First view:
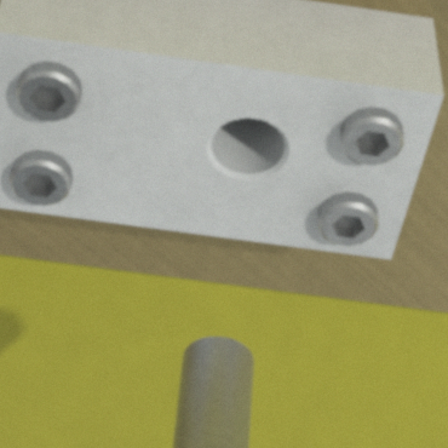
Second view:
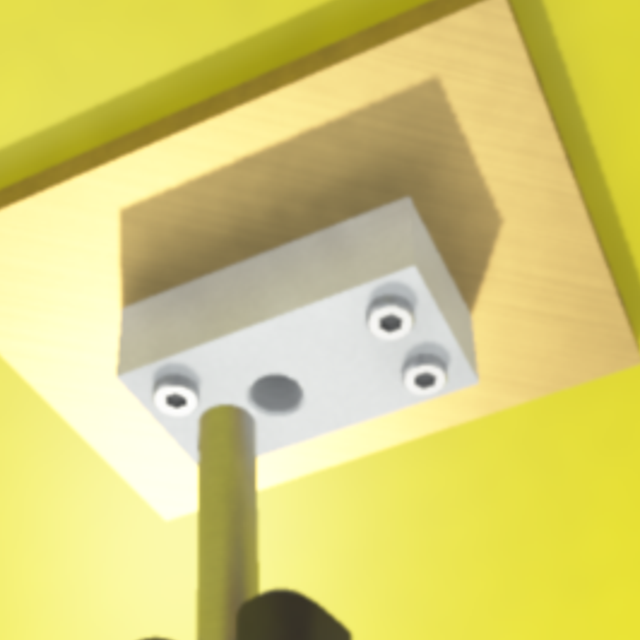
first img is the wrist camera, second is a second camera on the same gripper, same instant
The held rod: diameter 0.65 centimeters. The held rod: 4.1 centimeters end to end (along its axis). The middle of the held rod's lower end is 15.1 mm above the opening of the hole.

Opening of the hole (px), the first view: (248, 149)
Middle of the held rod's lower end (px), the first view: (218, 360)
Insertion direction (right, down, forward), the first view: [0.03, -0.63, 0.78]
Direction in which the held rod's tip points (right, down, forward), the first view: [0.06, -0.63, 0.77]
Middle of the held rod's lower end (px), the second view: (227, 424)
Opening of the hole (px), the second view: (276, 395)
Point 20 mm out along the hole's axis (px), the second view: (277, 519)
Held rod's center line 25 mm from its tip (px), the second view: (228, 603)
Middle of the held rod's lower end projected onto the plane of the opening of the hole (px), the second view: (229, 329)
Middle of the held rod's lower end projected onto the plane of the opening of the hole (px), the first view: (224, 243)

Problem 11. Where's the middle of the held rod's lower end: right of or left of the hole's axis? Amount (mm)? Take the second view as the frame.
Left, 5.9 mm

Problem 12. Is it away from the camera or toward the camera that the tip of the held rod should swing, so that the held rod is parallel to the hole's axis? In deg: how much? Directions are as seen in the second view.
Toward, 1.1°

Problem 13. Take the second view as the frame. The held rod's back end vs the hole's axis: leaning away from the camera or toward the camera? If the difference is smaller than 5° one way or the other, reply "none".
none

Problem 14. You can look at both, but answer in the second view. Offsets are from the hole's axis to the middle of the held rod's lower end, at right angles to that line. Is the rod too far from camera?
No

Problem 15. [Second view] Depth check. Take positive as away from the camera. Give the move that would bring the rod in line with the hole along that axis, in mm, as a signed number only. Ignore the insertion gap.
+11.0

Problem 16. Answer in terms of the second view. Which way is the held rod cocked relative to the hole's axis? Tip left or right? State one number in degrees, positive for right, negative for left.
-1.2
